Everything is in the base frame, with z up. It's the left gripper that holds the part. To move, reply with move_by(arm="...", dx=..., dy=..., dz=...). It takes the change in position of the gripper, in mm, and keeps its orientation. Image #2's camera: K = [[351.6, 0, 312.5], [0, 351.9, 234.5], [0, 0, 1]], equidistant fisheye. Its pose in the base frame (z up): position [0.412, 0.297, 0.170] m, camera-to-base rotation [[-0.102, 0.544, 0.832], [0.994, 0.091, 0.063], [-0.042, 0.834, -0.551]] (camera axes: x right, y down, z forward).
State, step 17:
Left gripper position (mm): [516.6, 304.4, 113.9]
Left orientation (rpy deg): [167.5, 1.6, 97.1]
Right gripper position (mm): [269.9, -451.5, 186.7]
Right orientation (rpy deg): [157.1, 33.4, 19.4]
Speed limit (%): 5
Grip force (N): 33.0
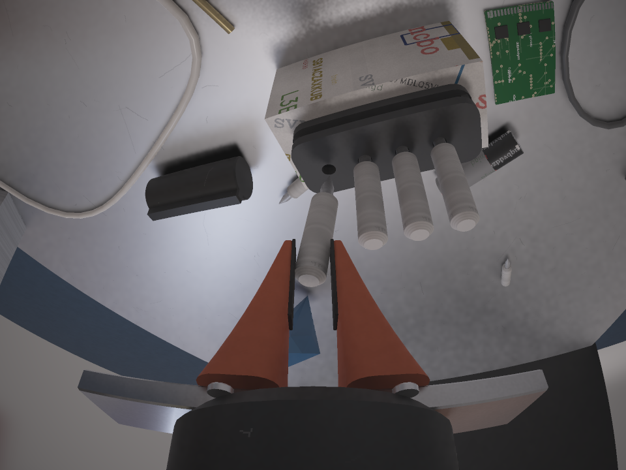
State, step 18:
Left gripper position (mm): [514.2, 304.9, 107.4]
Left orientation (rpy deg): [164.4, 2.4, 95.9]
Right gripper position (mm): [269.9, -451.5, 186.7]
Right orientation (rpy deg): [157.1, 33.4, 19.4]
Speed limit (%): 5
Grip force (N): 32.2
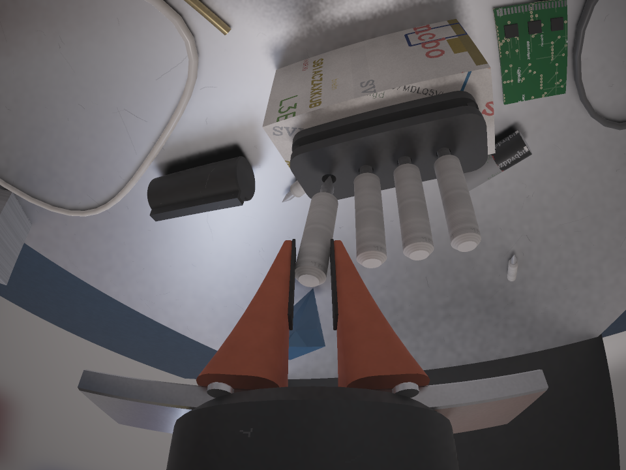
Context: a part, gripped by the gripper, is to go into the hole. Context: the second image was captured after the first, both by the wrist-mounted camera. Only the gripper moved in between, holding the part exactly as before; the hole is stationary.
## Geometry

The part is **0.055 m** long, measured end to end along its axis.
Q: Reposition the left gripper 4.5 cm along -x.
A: move_by(arm="left", dx=-45.0, dy=0.0, dz=0.0)
